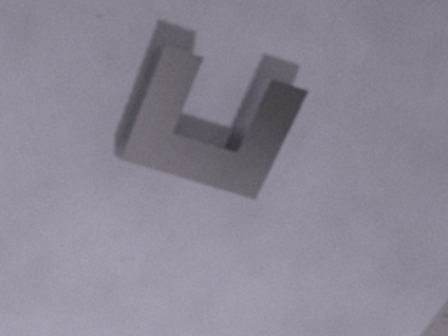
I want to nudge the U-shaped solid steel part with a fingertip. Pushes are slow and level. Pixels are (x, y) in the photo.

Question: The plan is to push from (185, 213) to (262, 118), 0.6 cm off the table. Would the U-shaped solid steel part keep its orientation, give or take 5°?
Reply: No.
